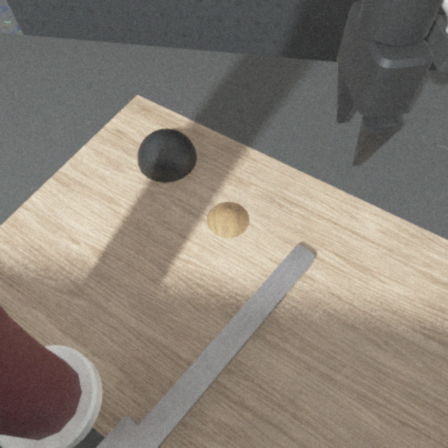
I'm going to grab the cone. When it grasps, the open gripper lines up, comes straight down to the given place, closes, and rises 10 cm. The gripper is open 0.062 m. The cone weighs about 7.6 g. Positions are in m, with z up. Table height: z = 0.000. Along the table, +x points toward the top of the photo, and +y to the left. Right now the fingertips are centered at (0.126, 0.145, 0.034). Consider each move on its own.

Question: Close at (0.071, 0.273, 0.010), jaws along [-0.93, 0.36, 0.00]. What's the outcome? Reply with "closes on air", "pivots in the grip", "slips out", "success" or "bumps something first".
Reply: bumps something first

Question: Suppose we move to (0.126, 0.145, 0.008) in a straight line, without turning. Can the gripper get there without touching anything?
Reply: Yes.

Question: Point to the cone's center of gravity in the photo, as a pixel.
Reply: (228, 217)
